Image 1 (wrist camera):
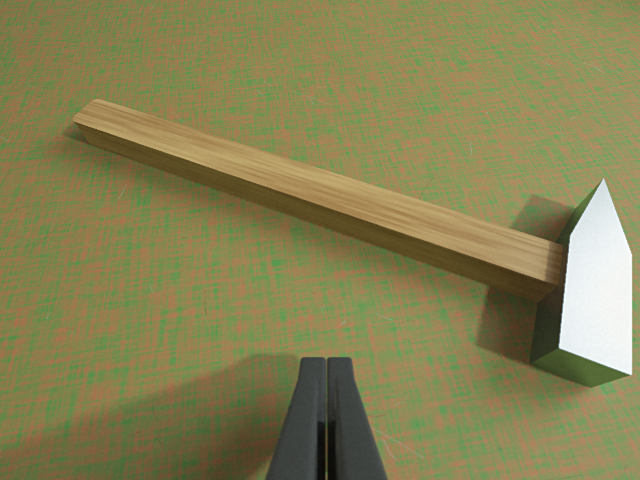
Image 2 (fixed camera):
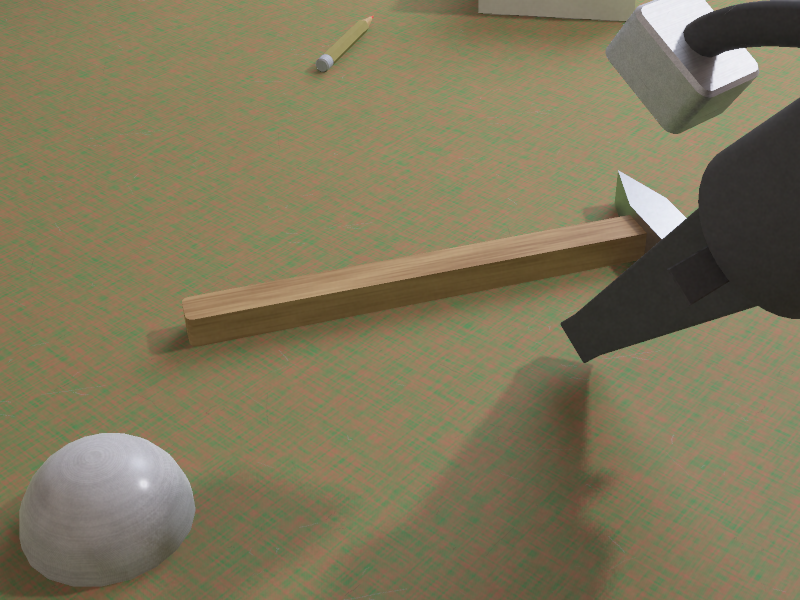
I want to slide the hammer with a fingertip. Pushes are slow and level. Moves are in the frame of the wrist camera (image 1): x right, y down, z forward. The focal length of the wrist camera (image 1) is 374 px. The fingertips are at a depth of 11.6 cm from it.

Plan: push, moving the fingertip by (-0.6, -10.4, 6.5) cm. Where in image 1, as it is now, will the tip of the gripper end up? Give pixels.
(311, 119)

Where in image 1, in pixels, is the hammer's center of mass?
(526, 268)

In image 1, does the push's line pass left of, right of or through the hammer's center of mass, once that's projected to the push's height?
Left of it

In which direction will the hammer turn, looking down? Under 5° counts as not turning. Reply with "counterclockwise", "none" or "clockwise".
clockwise
